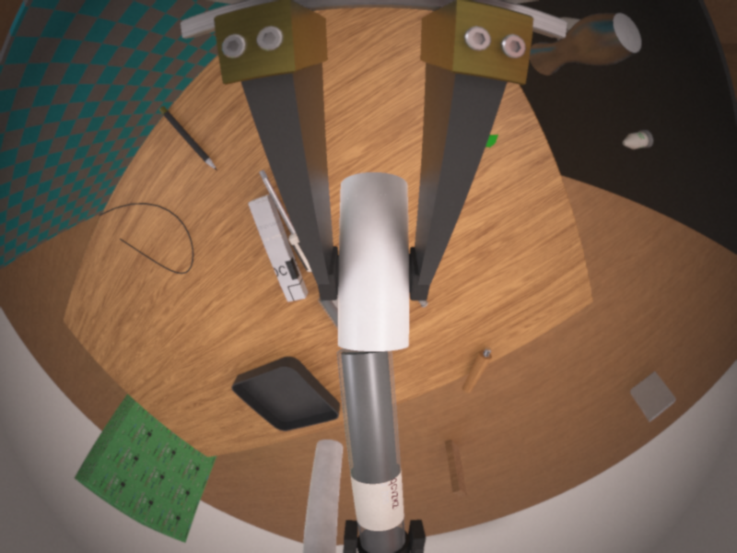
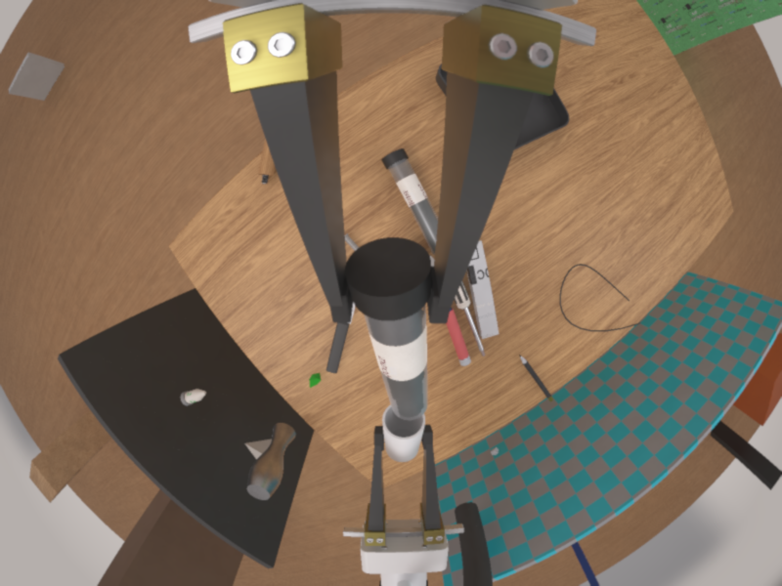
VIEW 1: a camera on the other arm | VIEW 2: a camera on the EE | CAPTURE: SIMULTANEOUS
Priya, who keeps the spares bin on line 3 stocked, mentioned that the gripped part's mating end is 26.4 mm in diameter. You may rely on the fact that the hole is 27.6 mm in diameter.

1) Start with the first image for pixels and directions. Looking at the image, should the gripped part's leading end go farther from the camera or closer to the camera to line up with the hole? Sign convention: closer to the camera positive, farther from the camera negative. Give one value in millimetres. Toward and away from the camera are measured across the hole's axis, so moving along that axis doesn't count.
11.1
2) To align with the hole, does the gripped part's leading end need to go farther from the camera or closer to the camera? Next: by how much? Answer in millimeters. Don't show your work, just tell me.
closer, 11.1 mm
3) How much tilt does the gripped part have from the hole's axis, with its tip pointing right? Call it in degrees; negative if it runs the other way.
-5
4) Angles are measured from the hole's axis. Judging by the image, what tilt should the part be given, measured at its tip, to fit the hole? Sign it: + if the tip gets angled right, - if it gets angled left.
5°
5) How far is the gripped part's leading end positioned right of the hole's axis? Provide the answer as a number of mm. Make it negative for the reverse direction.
-4.2
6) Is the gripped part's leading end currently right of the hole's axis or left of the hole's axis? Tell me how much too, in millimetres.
left, 4.2 mm
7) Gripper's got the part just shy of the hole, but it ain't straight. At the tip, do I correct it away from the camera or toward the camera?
Toward
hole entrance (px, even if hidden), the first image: (373, 344)
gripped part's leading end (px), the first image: (364, 348)
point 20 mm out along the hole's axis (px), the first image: (372, 387)
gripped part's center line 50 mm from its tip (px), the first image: (372, 442)
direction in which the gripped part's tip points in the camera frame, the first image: [-0.09, -0.99, 0.12]
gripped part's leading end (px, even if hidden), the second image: (409, 403)
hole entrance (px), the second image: (403, 419)
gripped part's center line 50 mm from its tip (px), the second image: (404, 373)
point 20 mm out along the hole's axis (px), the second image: (404, 408)
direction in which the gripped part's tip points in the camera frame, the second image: [0.11, 0.66, 0.74]
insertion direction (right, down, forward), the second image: [0.01, 0.70, 0.71]
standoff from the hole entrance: 3.5 mm
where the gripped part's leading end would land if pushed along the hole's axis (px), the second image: (409, 405)
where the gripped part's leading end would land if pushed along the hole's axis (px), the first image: (364, 340)
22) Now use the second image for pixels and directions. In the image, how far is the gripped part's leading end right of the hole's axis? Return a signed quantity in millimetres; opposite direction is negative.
3.2
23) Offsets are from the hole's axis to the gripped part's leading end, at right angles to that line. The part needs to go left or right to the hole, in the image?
Left
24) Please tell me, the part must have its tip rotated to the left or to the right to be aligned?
To the left.
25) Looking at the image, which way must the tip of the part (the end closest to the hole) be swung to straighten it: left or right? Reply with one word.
left
